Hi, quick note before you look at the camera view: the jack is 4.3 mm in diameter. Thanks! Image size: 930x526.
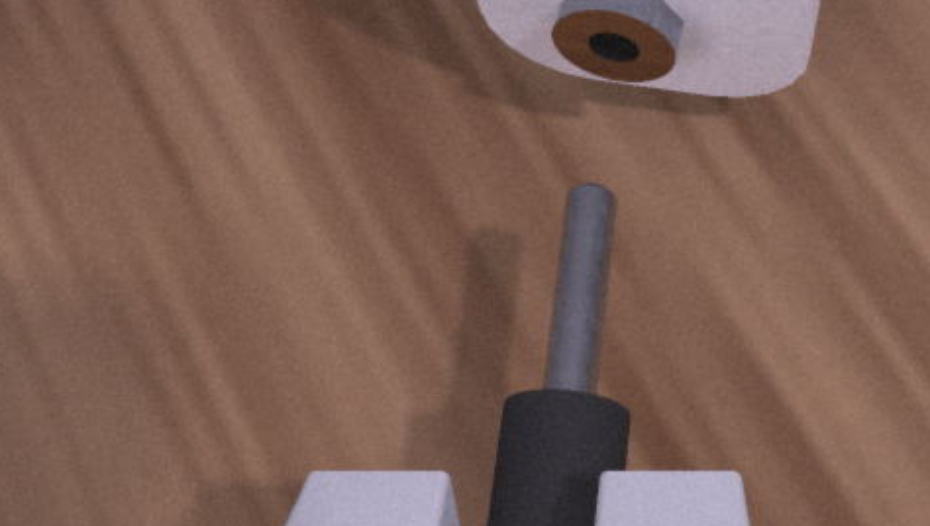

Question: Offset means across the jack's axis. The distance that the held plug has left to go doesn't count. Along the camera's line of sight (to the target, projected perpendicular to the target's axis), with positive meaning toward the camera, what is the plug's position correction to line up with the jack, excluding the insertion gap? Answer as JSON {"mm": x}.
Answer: {"mm": -0.7}
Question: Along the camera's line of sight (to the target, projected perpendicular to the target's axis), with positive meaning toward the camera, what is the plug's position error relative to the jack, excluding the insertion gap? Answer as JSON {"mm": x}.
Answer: {"mm": 0.7}
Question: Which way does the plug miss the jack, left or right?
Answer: right
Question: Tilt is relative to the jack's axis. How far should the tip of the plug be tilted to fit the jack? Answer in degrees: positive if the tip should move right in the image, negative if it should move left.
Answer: +6°
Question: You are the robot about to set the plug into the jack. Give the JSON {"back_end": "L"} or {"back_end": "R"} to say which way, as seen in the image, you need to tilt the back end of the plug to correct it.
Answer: {"back_end": "L"}
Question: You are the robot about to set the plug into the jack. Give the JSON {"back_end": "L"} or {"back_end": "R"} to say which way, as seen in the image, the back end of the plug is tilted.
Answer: {"back_end": "R"}
